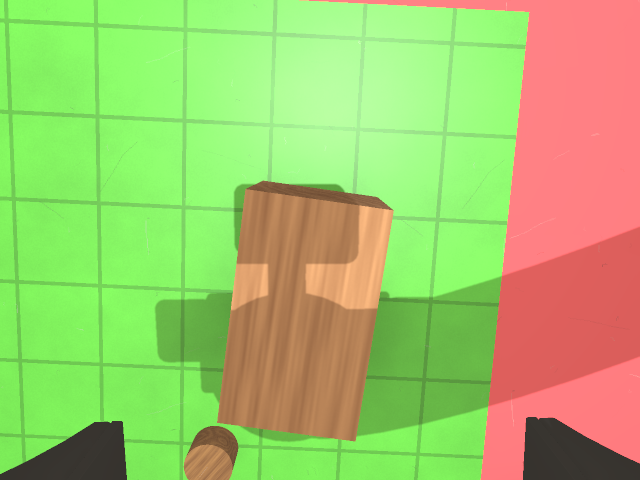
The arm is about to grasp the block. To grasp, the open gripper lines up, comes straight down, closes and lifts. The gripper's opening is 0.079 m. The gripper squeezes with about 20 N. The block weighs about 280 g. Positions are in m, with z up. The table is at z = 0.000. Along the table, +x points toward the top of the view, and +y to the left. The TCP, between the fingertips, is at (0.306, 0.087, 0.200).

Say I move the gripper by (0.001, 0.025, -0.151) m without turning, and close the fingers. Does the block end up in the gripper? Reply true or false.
false

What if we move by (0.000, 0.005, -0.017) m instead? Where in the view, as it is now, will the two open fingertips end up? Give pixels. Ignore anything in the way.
(130, 417) and (474, 414)
